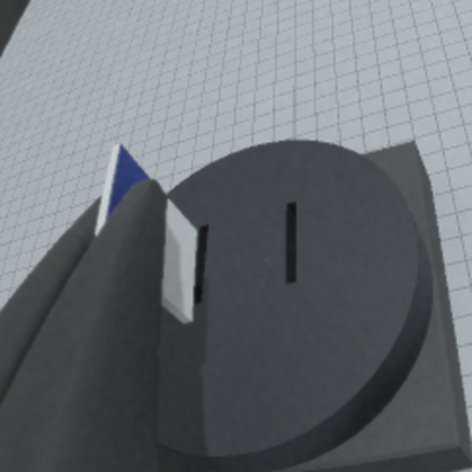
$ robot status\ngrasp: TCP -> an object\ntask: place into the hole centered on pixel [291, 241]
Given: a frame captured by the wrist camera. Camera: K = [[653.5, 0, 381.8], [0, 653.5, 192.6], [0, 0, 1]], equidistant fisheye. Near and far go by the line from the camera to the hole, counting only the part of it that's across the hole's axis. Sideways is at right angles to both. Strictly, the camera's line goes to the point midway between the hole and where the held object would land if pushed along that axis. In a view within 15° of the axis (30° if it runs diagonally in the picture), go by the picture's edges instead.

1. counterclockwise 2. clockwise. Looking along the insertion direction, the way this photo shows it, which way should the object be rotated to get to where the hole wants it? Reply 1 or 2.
2
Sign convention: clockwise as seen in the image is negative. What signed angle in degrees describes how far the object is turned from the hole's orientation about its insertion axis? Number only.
2.6
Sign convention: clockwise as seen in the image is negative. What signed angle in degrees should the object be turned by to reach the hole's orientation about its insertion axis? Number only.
-2.6
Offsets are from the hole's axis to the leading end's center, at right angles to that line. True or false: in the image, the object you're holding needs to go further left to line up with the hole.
False
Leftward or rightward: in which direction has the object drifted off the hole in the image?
Leftward
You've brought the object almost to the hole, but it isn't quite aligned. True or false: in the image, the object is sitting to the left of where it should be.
True
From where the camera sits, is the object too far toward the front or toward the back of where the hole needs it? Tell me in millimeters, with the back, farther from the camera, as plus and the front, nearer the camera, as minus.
-5 mm
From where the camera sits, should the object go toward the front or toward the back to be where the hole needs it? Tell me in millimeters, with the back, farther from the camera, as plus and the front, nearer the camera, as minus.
+5 mm
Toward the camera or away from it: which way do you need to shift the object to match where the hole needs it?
Away
